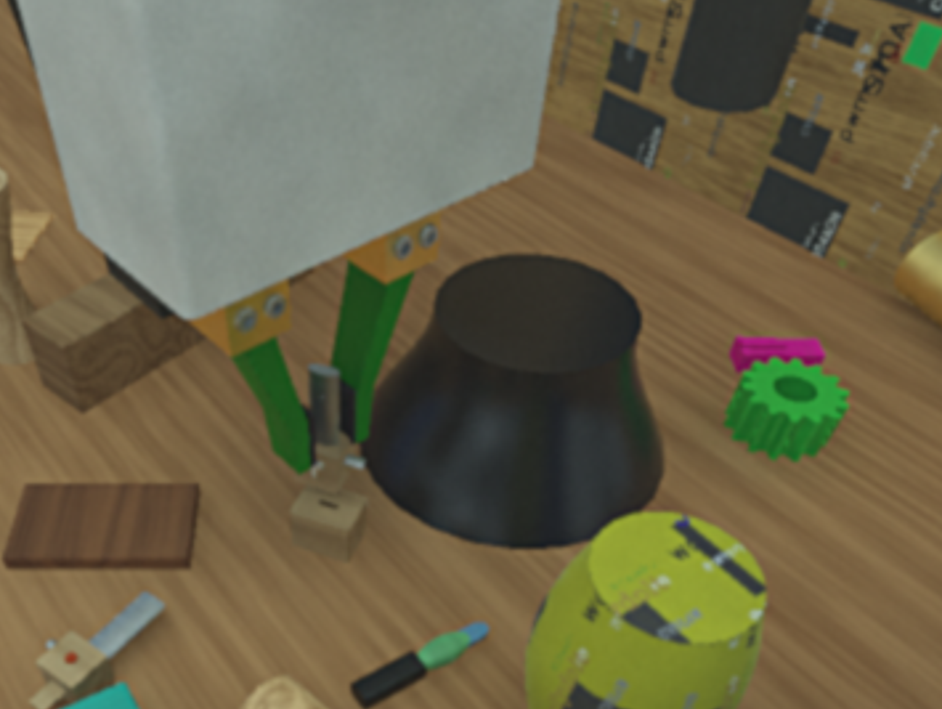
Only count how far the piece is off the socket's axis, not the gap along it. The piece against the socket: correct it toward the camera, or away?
toward the camera
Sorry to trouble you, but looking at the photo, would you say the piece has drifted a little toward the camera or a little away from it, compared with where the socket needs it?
away
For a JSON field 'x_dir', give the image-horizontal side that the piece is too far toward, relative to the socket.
left
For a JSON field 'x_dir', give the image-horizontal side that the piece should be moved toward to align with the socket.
right
